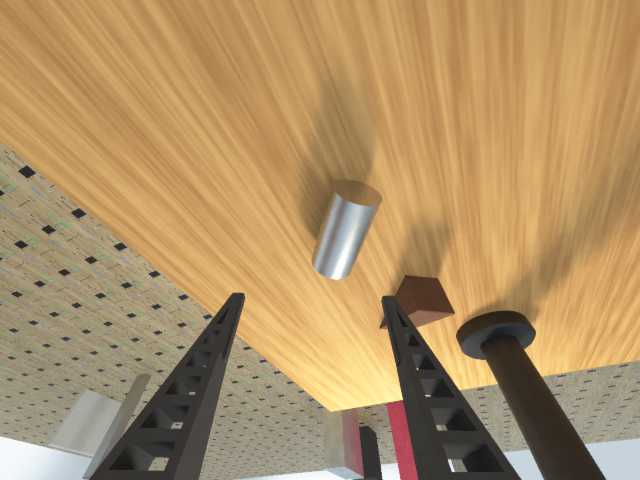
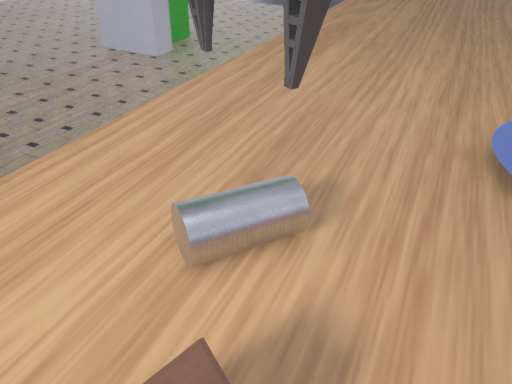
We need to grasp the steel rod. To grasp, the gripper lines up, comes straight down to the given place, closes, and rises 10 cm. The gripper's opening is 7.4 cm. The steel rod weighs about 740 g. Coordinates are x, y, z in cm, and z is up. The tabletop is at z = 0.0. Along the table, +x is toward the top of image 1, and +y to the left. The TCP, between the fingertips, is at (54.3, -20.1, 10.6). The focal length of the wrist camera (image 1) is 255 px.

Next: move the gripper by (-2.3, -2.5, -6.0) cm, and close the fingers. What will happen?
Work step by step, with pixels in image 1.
Open fingertips: (300, 253) and (394, 255)
Their height above the table: 4.6 cm
Way in: clear.
Between the pads: nothing. They close 0.6 cm short of it.
Answer: The fingers miss it, and close on air.
